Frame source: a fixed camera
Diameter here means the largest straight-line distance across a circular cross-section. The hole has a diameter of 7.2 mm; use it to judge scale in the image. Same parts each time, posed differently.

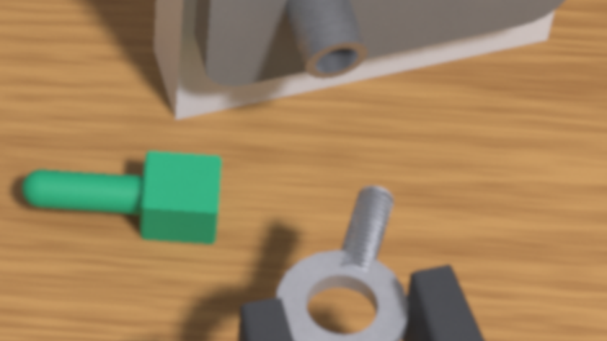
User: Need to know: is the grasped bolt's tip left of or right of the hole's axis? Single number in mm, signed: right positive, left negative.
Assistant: -1
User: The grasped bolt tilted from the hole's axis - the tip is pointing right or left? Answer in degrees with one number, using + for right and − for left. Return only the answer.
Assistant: 28.2
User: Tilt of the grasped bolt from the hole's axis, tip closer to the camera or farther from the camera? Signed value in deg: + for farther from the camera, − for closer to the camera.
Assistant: 15.2

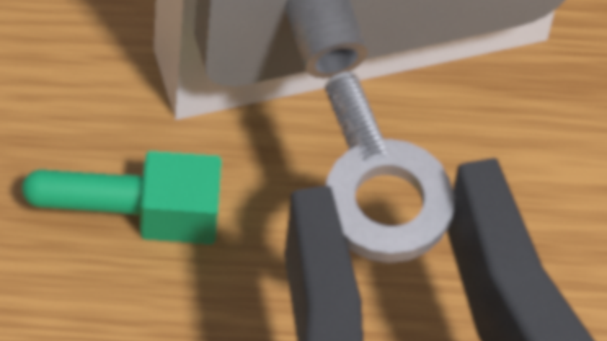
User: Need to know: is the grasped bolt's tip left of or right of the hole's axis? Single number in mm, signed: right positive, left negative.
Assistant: -1
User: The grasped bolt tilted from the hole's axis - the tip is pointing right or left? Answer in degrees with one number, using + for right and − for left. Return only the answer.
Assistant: -2.8
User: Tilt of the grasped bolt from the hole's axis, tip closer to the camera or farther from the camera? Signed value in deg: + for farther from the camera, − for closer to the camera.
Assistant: -2.2

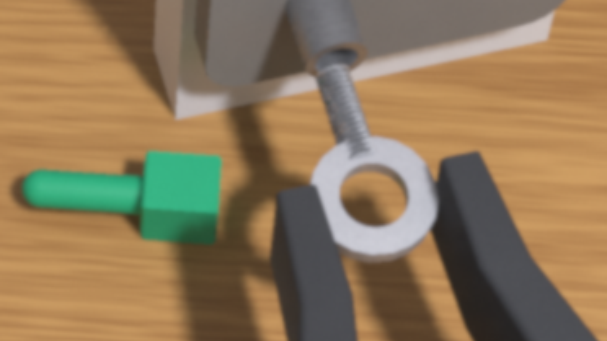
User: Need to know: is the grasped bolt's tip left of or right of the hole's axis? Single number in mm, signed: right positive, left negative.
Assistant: -1
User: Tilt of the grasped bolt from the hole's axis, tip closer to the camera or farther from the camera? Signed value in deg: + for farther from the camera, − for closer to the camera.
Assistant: -6.5

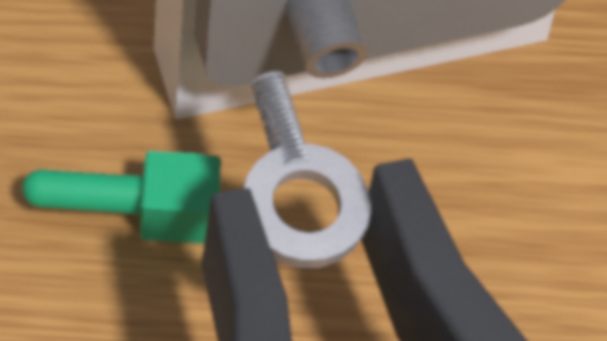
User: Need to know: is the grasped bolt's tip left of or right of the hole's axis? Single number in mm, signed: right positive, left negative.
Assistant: -12
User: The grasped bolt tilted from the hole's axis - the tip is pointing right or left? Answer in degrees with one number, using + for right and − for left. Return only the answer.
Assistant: 1.5
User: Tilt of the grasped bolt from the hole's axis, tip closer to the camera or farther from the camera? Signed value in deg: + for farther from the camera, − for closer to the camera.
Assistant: -5.0

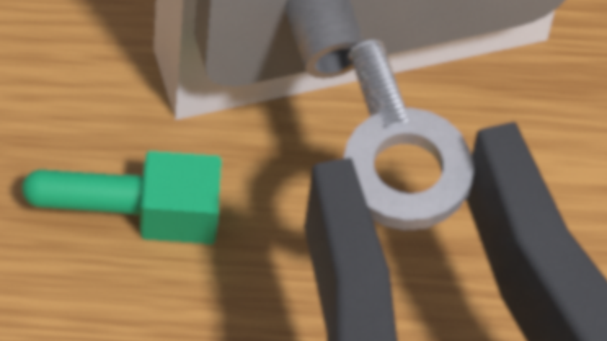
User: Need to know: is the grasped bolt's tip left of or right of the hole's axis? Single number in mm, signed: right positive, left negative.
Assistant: 5
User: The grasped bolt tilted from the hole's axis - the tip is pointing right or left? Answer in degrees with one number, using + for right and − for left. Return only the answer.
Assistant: 0.0
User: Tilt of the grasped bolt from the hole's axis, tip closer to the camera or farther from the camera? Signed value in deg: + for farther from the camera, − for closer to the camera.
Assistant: 0.0

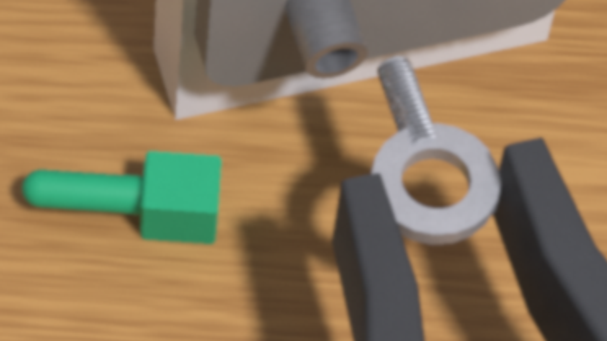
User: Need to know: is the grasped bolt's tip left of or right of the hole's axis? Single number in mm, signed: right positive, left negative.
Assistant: 8
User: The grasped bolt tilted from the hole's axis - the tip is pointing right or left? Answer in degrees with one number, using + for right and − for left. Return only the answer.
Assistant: 0.0
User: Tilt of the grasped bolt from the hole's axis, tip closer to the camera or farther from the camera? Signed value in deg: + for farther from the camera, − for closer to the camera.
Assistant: 0.0
